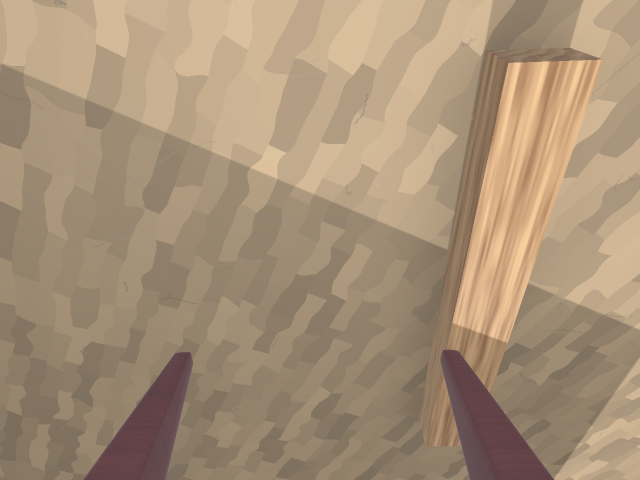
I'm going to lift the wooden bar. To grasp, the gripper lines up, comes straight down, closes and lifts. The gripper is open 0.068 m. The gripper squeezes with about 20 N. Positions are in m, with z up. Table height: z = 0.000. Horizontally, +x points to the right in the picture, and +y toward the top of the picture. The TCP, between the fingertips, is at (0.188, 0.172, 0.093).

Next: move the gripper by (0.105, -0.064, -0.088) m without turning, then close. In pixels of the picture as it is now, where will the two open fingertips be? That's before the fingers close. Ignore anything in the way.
(448, 301) and (573, 300)

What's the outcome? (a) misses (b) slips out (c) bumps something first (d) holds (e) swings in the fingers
c

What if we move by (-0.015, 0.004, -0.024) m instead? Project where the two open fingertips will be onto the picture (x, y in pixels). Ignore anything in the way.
(162, 289) and (378, 287)

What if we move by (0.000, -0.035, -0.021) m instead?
(223, 376) and (410, 374)
